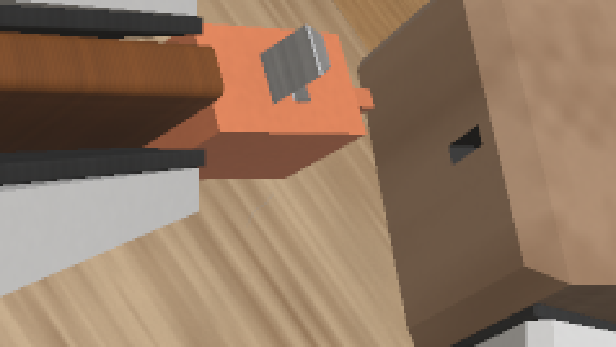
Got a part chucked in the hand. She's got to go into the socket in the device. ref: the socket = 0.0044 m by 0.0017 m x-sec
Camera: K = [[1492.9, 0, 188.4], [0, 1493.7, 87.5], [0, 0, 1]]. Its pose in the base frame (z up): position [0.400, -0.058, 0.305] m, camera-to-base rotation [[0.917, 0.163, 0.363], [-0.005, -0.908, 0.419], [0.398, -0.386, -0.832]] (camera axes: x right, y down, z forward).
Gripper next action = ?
Tilt the part's tail end 15 degrees away from the camera, pivoting on its tip. Move the part 2.5 mm down in the image and 1.9 mm away from the camera. Then slide it straight in.
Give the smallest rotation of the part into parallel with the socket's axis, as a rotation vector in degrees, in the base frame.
[2, -14, -7]
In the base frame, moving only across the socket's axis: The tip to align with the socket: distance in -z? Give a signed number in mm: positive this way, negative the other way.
2.7
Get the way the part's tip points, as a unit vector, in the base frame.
[0.94, 0.24, -0.24]
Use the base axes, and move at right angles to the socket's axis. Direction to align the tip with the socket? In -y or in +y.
-y
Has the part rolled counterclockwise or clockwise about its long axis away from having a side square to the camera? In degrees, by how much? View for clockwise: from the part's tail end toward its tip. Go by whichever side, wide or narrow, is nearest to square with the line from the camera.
24 degrees counterclockwise
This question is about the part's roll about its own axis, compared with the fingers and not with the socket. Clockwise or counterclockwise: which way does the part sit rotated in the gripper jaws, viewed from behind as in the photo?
Counterclockwise
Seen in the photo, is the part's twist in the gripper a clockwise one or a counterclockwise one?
It's a counterclockwise twist.
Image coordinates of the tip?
[354, 108]
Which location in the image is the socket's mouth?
[465, 145]
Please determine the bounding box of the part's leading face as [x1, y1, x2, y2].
[333, 88, 375, 128]
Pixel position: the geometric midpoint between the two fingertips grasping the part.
[131, 92]
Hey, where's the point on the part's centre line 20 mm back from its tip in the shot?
[146, 102]
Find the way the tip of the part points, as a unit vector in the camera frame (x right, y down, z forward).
[0.76, 0.03, 0.64]
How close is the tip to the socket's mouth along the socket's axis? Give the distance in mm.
11.6 mm
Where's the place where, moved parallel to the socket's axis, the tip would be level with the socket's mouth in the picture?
[481, 115]
